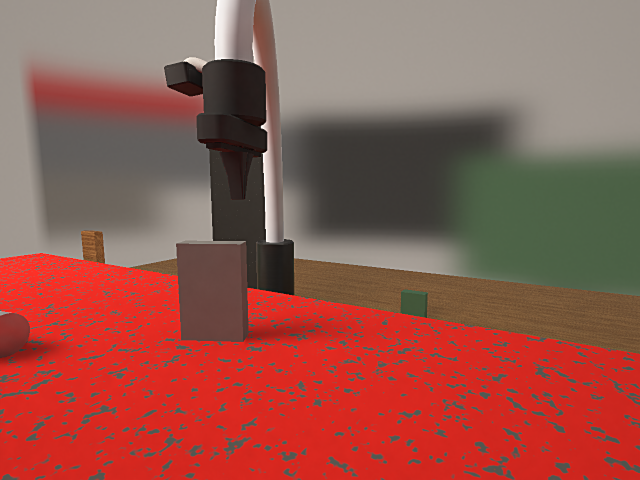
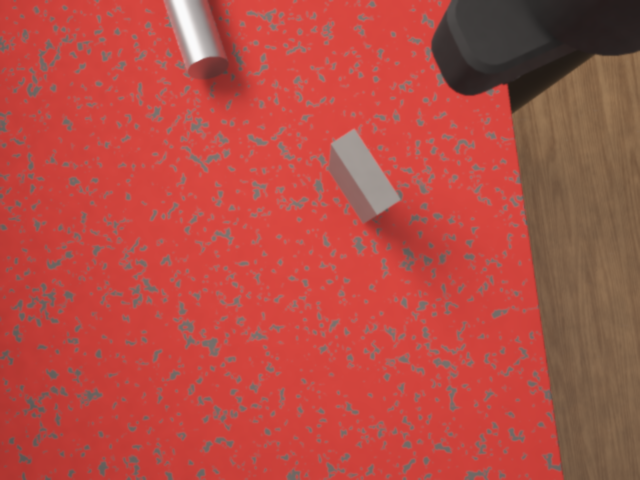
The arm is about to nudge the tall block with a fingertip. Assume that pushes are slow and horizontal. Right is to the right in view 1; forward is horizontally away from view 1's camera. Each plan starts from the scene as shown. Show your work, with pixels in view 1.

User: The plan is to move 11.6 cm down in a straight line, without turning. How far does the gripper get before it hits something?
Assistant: Path of the gripper's tip: (238, 199) to (241, 294)
Height above the table: 13.1 cm to 1.4 cm
Nothing is in the way.
Answer: All the way

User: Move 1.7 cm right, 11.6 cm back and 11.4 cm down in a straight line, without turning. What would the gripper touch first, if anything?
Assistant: Path of the gripper's tip: (238, 199) to (232, 328)
Height above the table: 13.1 cm to 1.7 cm
After 10.6 cm, a finger hits the tall block at (235, 241).
Answer: The tall block

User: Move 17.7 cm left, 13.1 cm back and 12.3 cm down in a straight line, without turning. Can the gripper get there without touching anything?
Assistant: Path of the gripper's tip: (238, 199) to (8, 343)
Height above the table: 13.1 cm to 0.8 cm
After 22.7 cm, a finger hits the solid steel rod at (28, 324).
Answer: No.
